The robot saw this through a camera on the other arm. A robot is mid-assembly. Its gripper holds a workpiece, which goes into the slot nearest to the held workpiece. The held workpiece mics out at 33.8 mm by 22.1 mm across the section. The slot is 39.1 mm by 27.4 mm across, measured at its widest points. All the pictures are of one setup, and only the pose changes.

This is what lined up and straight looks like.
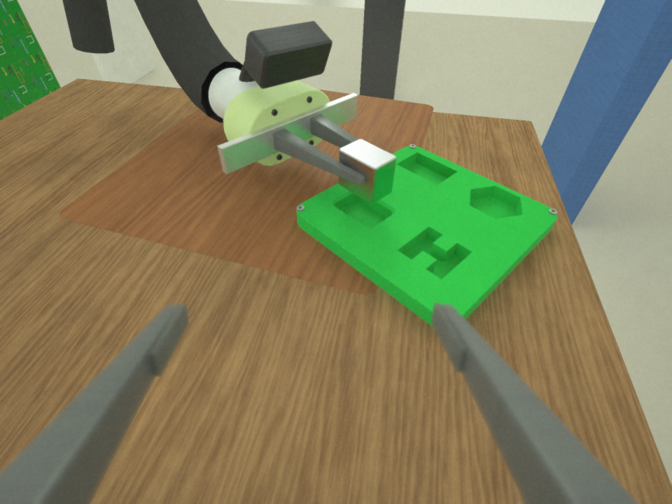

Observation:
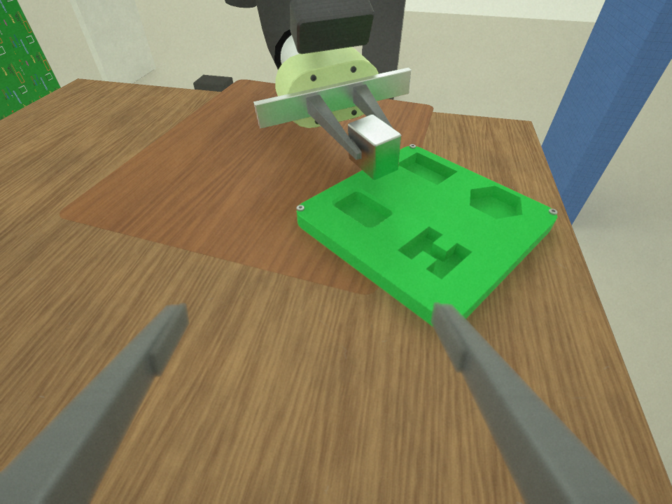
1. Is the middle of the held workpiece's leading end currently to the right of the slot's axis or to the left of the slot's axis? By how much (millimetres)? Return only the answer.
right, 4 mm
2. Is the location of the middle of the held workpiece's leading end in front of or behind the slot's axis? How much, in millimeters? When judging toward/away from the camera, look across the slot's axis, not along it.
behind, 18 mm
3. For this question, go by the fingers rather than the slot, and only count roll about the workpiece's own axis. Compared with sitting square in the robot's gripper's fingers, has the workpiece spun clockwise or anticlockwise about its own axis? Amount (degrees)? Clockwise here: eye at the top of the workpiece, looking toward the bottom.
anticlockwise, 11.3°
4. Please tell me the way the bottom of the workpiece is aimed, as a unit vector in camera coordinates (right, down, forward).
[0.05, 0.66, 0.75]

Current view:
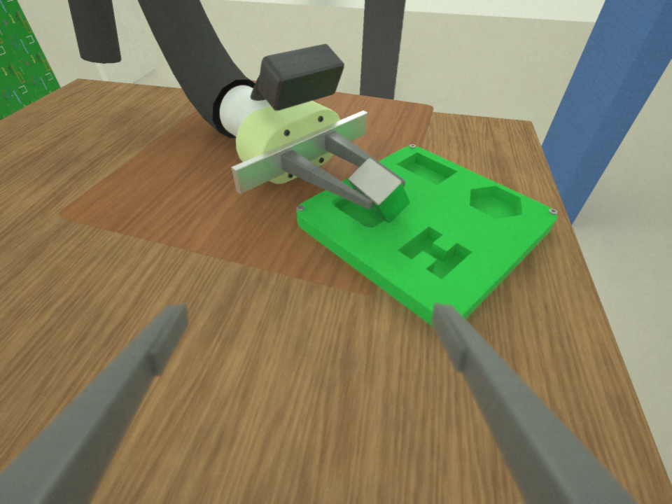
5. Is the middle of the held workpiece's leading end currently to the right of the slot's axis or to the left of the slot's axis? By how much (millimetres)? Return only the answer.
right, 15 mm
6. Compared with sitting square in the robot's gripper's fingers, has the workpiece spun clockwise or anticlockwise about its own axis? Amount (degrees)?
clockwise, 8.9°
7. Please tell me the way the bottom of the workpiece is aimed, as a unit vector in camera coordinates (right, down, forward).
[0.38, 0.38, 0.84]

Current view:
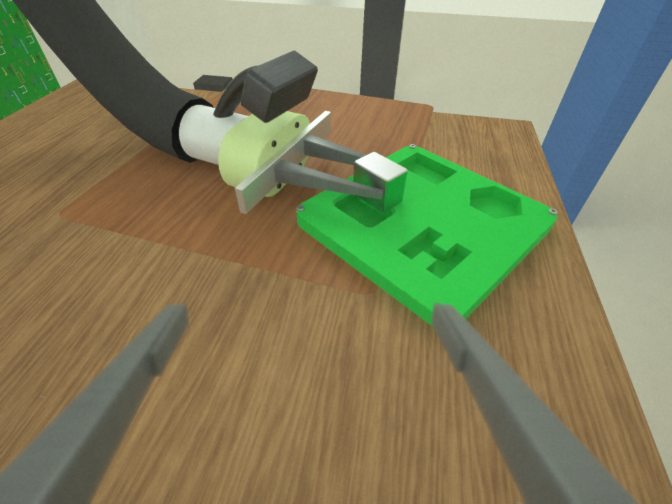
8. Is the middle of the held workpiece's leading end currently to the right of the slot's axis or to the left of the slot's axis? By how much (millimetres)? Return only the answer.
right, 10 mm
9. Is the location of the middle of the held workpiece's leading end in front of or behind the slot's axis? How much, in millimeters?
behind, 12 mm
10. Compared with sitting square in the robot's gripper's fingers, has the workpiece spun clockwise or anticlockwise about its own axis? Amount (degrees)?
clockwise, 21.8°
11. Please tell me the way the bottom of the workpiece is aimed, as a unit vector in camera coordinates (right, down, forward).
[-0.01, 0.71, 0.70]

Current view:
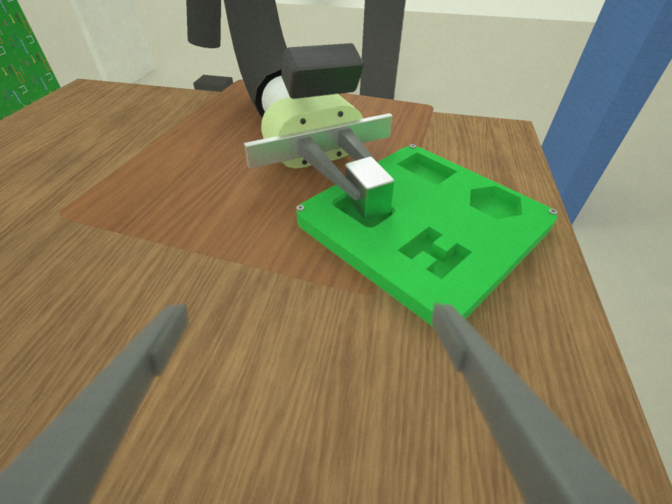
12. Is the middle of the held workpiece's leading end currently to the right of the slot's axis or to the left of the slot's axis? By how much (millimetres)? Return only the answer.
right, 3 mm
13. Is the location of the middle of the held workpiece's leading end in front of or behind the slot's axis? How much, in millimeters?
behind, 3 mm
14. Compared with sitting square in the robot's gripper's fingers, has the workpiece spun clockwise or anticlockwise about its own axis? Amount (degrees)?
clockwise, 1.6°
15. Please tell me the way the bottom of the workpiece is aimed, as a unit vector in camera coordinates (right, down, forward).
[0.02, 0.69, 0.72]
